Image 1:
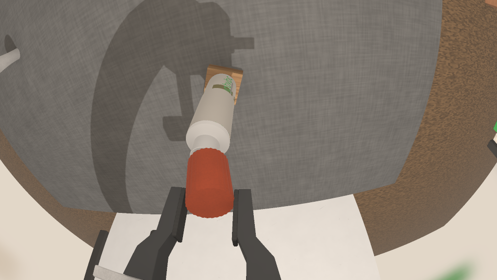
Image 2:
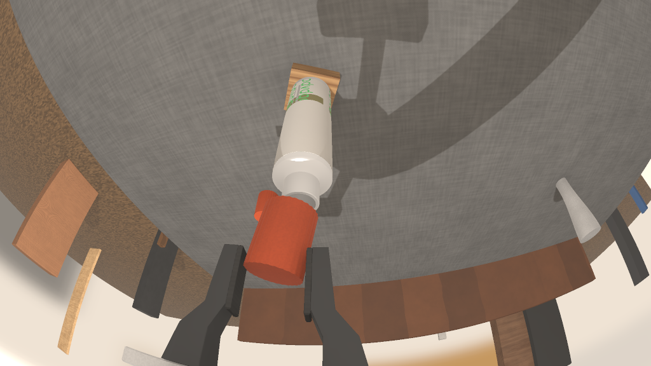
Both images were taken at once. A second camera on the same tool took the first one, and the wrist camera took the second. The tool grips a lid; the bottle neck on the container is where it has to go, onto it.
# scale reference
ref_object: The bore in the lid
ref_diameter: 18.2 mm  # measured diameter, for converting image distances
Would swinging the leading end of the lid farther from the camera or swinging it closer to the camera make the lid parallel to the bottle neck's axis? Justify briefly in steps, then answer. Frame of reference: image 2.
Leading end at (291, 212)
20 mm back along its center line: (278, 254)
If it were straight, that would be at (287, 253)
The difference has a component of 2.3 px farther from the camera
At about 1.16 px/mm, that's 2.3 / 1.16 = 2.0 mm
Its rear end leans asin(2.0 / 20) = 6° that way, so its leading end points closer to the camera
Final answer: farther

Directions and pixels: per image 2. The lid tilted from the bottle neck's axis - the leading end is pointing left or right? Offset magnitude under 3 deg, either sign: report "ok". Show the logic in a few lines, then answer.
Leading end at (291, 212)
20 mm back along its center line: (278, 254)
If it were straight, that would be at (287, 253)
The difference has a component of 8.7 px left
At about 2.59 px/mm, that's 8.7 / 2.59 = 3.4 mm
Its rear end leans asin(3.4 / 20) = 10° that way, so its leading end points right
Final answer: right

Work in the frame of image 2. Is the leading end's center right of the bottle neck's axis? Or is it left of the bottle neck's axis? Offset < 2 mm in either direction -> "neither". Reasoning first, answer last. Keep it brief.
Leading end at (291, 212), bottle neck at (299, 203)
Gap along the axis ≈ 4.7 mm
Pushed straight on, it lands at (292, 203)
Its miss has a component of 7.7 px left
Scale that way ≈ 2.28 px/mm
Offset = 7.7 / 2.28 = 3.4 mm
Final answer: left

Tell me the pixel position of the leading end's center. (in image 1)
(208, 164)

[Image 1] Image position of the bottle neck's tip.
(203, 158)

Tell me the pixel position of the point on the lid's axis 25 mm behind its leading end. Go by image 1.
(209, 198)

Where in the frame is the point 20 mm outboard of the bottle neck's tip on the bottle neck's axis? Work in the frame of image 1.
(197, 184)

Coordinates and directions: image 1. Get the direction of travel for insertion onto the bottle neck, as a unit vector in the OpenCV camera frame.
[0.00, -0.63, 0.78]

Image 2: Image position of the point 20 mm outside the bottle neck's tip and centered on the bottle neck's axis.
(296, 243)

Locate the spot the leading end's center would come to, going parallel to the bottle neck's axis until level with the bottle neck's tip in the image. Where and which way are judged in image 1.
(209, 158)
